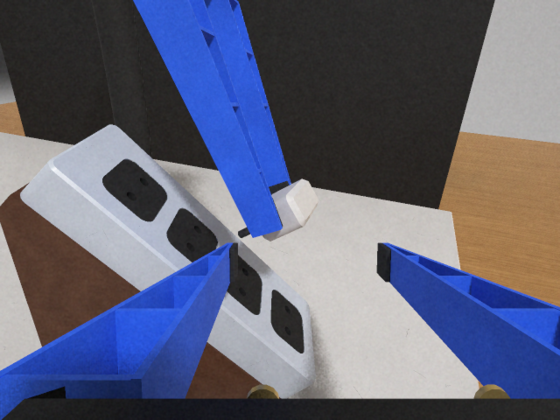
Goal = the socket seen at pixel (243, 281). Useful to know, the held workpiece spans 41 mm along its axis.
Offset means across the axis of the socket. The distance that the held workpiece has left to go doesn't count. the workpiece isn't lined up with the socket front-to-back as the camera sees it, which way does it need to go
back, away from the camera
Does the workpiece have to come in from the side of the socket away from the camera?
No
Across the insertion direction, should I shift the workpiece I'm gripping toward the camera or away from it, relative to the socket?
I should shift it away from the camera.
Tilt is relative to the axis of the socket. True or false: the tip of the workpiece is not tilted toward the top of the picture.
False
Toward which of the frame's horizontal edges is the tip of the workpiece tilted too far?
Toward the top edge
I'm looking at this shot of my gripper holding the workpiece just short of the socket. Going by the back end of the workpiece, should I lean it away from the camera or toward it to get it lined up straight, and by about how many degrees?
Away from the camera, 6°
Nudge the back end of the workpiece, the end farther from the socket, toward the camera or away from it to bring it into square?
Away from it
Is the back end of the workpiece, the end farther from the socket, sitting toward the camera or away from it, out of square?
Toward the camera
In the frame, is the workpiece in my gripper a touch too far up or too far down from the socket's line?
up
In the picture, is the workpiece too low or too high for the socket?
It's too high in the picture.
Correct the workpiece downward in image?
Yes
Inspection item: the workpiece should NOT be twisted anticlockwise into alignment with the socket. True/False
False
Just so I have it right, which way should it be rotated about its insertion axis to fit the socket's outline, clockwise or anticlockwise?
Anticlockwise
